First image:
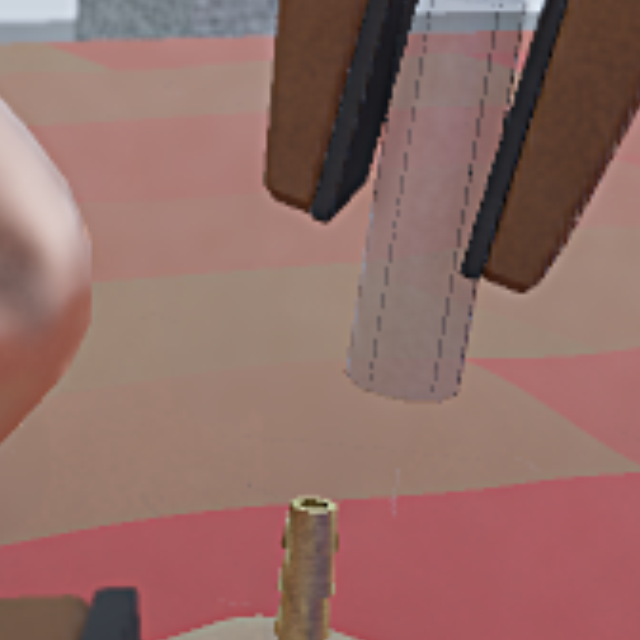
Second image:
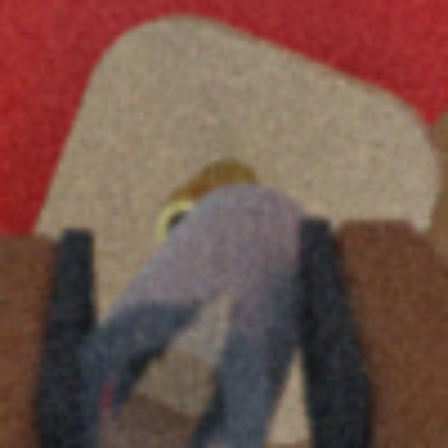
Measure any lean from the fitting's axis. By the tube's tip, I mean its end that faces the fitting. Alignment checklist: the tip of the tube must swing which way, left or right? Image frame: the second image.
right

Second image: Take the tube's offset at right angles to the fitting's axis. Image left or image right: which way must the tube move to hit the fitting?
Image left

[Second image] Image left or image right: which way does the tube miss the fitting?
Image right

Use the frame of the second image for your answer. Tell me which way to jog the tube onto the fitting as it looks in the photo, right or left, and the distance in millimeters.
Left, 6.4 millimeters
